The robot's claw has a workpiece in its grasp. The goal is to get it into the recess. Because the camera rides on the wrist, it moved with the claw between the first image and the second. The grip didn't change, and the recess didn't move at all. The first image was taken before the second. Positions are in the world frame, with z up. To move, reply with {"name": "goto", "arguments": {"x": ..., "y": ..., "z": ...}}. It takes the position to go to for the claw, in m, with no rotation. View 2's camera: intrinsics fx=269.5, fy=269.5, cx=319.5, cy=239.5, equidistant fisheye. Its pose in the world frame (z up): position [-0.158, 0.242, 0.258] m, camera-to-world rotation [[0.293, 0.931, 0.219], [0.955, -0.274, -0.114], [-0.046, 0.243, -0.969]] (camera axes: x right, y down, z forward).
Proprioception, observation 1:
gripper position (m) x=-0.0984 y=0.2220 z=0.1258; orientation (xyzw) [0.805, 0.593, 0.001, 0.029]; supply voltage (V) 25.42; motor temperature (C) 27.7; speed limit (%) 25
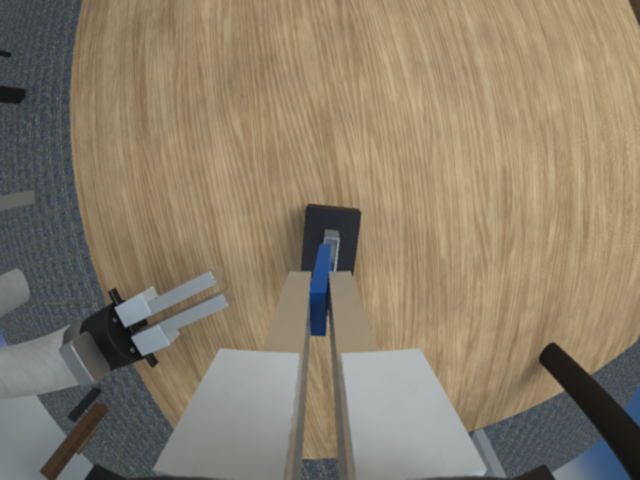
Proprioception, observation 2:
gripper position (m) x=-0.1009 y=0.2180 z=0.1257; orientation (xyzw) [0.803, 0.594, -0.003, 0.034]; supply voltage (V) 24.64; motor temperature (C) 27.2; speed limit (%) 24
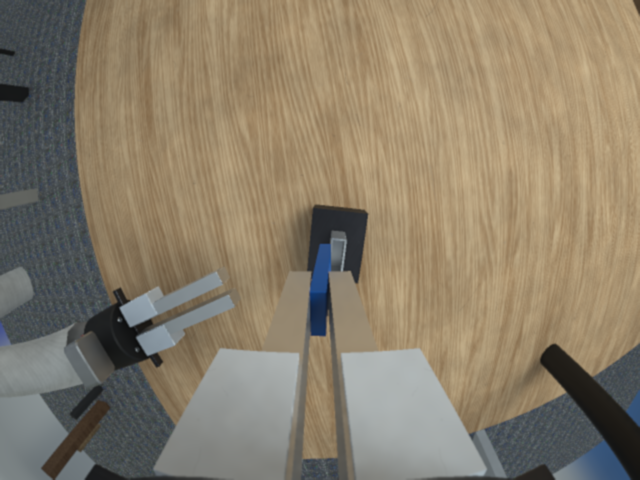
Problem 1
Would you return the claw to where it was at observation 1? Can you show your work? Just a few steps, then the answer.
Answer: Now at x=-0.1009 y=0.2180 z=0.1257
Move by x=0.0025 y=0.0040 z=0.0001
x: -0.1009 + 0.0025 = -0.0984
y: 0.2180 + 0.0040 = 0.2220
z: 0.1257 + 0.0001 = 0.1258
So: {"name": "goto", "arguments": {"x": -0.0984, "y": 0.2220, "z": 0.1258}}
